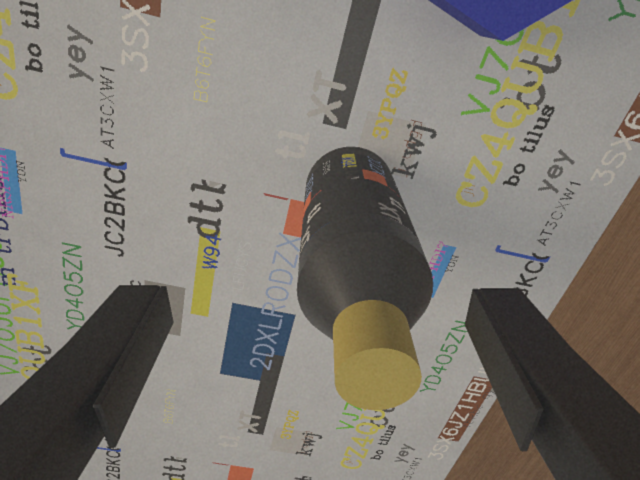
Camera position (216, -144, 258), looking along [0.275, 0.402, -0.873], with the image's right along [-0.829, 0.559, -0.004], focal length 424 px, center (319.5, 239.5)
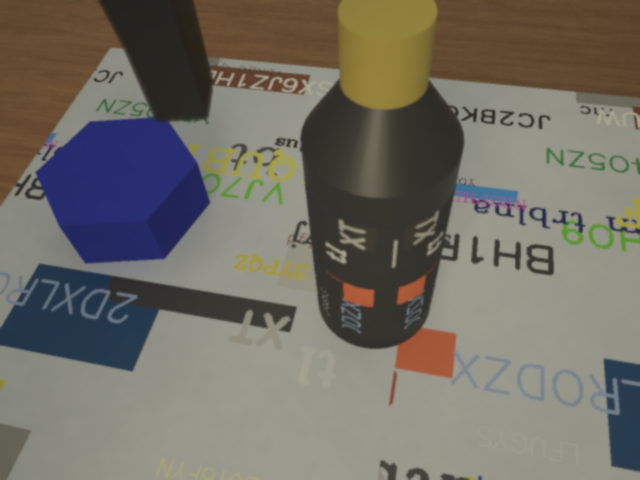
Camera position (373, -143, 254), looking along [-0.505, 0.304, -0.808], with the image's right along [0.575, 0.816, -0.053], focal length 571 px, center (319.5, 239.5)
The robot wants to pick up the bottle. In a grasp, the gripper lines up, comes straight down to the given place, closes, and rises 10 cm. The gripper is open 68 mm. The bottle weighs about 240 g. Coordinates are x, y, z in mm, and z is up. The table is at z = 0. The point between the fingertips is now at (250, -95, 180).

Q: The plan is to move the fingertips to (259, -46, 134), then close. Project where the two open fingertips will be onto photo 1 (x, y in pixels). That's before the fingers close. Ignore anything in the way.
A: (282, 324) and (463, 326)

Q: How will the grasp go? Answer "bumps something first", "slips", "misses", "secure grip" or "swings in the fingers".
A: secure grip
